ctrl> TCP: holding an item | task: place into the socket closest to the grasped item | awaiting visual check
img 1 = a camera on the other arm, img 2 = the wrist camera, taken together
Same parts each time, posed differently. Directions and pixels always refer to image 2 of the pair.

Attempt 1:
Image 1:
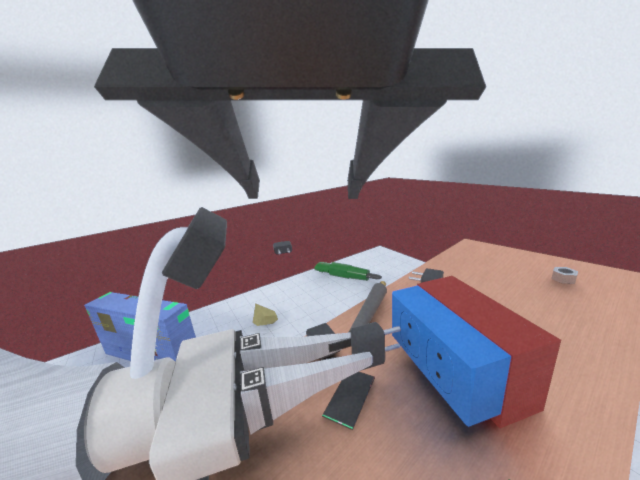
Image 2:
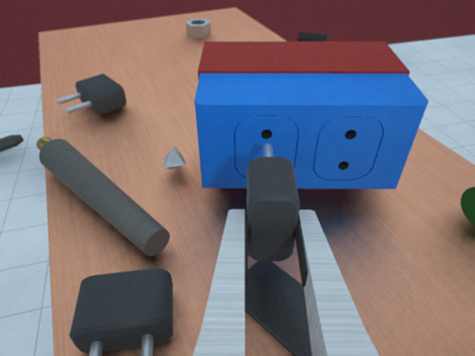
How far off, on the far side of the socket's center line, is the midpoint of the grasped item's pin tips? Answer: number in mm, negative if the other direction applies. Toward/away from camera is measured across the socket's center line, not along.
0
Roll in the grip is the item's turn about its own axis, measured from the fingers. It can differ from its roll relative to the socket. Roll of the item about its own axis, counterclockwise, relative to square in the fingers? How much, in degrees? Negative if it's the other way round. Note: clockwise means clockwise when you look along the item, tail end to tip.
0
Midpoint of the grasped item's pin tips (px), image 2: (266, 162)
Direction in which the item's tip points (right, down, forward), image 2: [0.01, -0.64, 0.77]

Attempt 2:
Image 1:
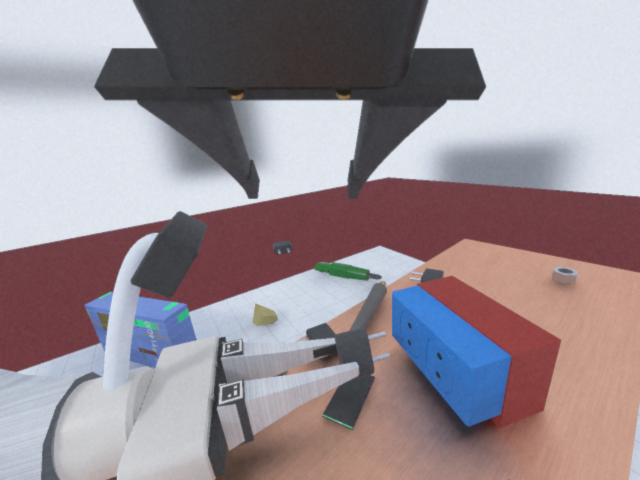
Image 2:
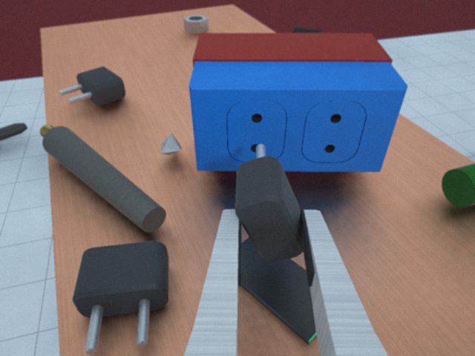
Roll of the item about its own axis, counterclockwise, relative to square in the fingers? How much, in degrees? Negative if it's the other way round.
23
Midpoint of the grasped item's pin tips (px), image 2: (267, 162)
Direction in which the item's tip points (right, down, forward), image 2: [0.03, -0.65, 0.76]

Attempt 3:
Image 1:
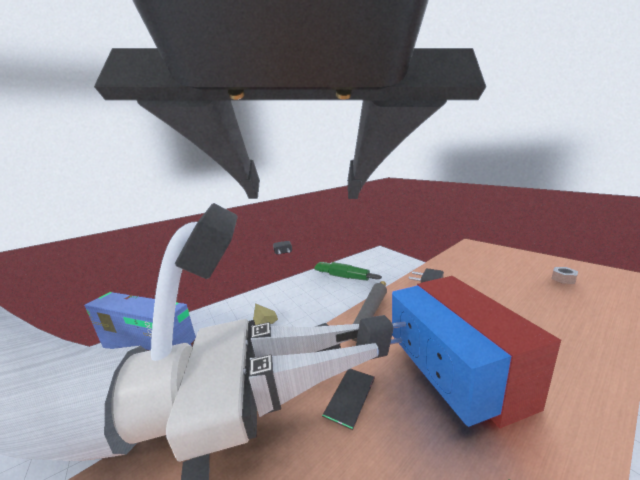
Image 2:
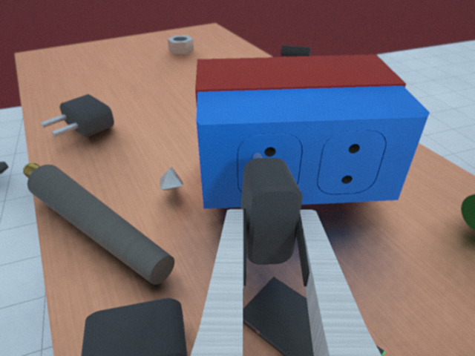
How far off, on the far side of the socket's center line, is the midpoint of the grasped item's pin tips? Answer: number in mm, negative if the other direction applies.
0
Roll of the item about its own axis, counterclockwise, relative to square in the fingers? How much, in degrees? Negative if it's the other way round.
-3
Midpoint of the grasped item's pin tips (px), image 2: (255, 174)
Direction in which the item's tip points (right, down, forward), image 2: [-0.13, -0.49, 0.86]
